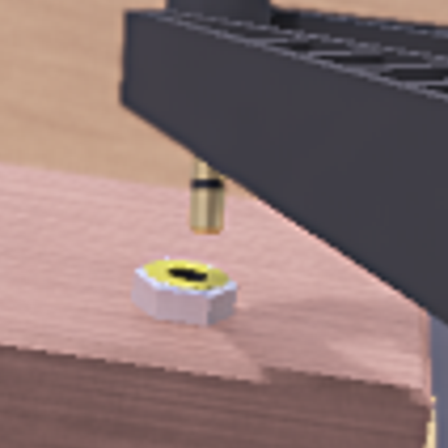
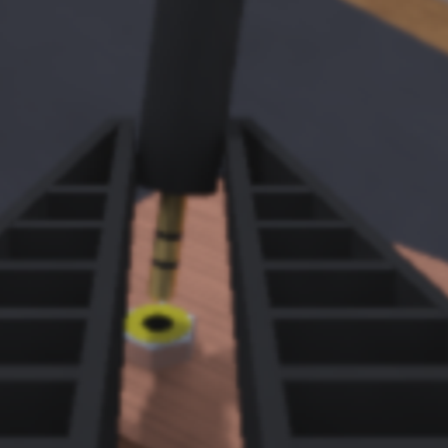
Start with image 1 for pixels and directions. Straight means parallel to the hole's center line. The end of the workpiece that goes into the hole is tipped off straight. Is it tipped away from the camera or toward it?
toward
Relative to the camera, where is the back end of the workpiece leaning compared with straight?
Away from the camera
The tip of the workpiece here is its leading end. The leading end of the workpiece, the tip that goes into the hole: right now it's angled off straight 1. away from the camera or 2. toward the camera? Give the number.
2
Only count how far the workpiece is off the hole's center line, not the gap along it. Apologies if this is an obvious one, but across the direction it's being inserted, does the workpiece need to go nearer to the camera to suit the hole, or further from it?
further
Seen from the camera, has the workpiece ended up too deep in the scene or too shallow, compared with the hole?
Too shallow
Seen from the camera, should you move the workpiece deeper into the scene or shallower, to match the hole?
Deeper
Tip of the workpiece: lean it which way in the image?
Left
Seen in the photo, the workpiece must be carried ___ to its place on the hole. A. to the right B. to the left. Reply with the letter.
B
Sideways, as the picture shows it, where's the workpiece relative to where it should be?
Too far right
